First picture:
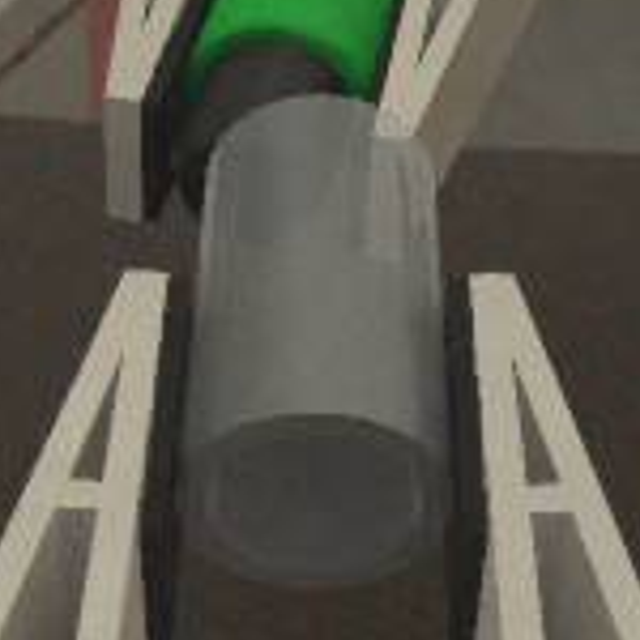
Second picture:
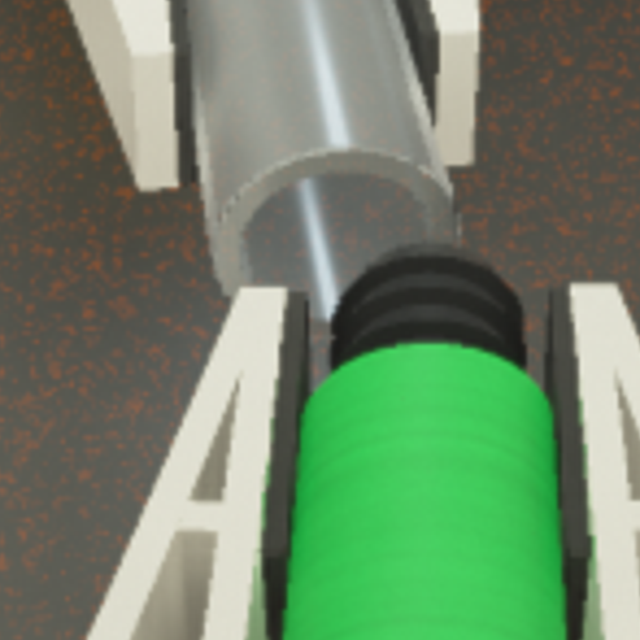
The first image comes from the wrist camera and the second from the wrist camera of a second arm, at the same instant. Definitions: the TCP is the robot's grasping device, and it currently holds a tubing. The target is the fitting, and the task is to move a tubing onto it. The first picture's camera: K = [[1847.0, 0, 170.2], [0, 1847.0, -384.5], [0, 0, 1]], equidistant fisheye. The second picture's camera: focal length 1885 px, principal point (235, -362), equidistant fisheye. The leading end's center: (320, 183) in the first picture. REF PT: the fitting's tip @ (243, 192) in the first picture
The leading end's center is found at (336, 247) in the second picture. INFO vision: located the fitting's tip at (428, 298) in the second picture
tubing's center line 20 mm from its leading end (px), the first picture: (317, 327)
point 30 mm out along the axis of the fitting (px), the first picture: (165, 405)
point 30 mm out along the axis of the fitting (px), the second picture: (428, 94)
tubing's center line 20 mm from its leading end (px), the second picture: (308, 111)
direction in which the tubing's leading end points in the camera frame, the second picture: [0.09, 0.37, -0.93]
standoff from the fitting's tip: 1.9 mm
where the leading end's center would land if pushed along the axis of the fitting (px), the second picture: (335, 262)
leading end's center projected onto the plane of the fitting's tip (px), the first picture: (323, 171)
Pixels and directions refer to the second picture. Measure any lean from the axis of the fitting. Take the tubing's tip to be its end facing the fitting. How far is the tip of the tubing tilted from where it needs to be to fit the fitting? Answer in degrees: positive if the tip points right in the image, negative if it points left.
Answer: +10.0°
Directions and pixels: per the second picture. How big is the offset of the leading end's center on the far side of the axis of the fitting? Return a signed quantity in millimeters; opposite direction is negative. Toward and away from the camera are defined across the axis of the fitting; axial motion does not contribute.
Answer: -3.9
